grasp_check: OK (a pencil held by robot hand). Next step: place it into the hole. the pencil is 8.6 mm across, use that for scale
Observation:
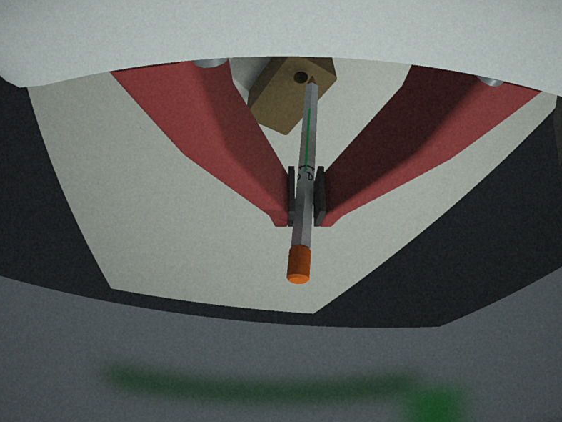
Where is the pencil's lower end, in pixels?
[312, 76]
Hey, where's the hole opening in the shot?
[300, 77]
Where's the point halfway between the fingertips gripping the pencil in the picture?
[303, 206]
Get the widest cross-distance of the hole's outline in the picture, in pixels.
14
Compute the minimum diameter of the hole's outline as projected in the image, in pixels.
12
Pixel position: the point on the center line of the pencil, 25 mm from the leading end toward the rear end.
[310, 99]
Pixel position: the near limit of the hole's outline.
[300, 71]
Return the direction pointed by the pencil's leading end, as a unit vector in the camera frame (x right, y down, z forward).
[0.10, -0.84, 0.53]
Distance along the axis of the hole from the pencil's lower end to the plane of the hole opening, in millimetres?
11 mm
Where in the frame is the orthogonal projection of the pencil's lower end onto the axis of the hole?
[301, 86]
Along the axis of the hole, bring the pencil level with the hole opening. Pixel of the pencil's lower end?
[311, 67]
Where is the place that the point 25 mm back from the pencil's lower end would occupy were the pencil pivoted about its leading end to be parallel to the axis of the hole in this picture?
[315, 99]
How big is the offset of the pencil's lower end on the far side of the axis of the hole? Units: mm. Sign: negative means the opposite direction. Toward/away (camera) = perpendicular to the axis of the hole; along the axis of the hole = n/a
-7
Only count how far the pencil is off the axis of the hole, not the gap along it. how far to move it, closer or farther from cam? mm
farther, 7 mm
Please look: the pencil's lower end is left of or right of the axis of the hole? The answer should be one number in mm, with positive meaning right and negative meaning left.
8
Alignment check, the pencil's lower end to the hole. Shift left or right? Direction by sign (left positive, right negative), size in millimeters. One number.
8
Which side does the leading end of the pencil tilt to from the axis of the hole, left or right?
Right
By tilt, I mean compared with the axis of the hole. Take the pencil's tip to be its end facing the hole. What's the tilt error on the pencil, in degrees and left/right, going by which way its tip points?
5.6° right
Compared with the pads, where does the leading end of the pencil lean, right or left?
Right
